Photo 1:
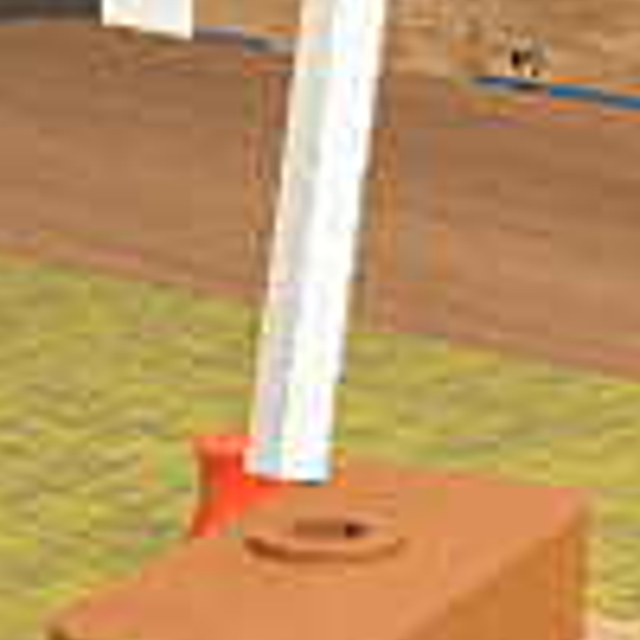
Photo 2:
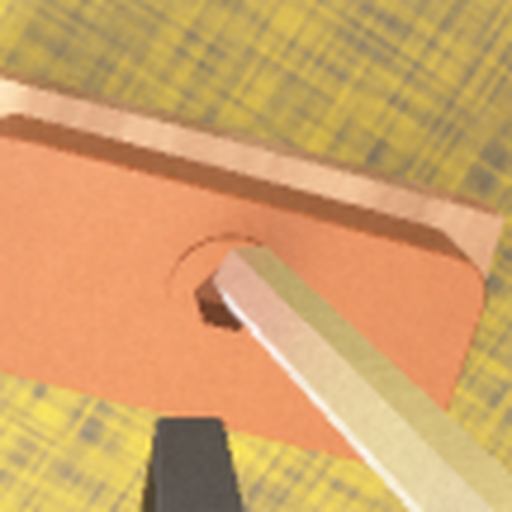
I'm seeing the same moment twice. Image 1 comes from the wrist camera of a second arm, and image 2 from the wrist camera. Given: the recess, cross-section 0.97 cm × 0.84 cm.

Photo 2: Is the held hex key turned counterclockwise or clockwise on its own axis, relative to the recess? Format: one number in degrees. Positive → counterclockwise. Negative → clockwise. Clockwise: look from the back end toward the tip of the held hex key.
15
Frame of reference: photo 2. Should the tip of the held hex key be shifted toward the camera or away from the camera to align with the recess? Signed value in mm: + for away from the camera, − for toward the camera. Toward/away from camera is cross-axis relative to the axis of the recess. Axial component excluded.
4.0
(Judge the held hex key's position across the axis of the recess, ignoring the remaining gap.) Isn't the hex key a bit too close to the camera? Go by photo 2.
Yes
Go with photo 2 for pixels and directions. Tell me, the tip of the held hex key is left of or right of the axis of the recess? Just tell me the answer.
right
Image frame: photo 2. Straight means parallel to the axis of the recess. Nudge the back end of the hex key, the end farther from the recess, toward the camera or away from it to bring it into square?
Toward the camera
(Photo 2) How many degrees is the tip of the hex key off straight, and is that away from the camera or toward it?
8°, toward the camera
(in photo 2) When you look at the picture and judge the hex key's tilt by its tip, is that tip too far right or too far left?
The tip is too far left.
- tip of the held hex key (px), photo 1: [285, 481]
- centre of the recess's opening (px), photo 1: [325, 529]
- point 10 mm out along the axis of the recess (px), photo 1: [327, 435]
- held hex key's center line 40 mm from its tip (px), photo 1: [334, 93]
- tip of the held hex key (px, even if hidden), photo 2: [245, 274]
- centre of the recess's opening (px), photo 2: [229, 298]
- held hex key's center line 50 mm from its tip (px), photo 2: [418, 451]
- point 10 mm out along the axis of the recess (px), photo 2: [234, 322]
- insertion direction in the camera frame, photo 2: [0.00, -0.28, 0.96]
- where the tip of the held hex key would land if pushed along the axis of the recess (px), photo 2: [242, 265]
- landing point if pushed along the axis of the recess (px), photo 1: [284, 522]
